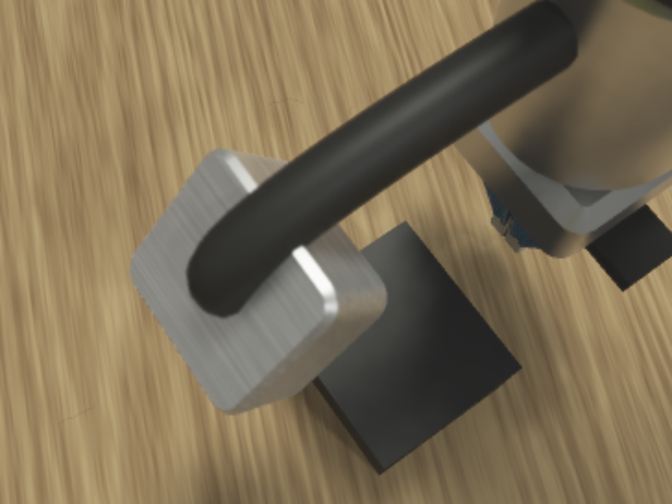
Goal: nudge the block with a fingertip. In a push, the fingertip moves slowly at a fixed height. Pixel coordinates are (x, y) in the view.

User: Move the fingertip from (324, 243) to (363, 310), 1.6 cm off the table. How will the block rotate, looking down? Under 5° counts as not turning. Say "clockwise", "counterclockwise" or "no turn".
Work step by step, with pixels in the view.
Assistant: In the view, it goes mostly down.
The center of mass is at (391, 352).
The push's line passes through the center of mass.
Pushing down, through the center of mass, slides it with almost no turn.
Answer: no turn
